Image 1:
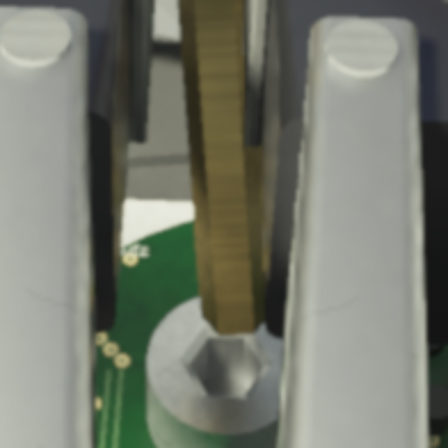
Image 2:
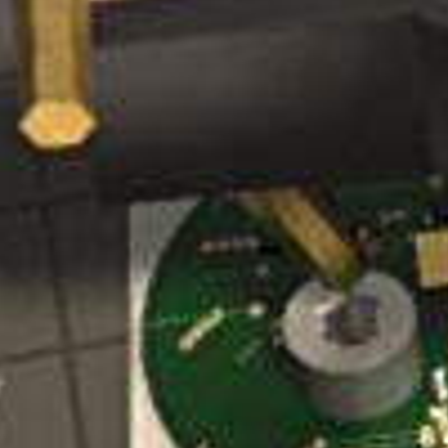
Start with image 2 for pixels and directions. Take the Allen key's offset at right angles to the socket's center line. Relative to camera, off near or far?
Far

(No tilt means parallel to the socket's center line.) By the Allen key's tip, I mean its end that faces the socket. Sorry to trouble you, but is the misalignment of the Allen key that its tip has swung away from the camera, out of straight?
Yes

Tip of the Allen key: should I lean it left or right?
Left.

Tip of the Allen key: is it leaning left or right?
Right.
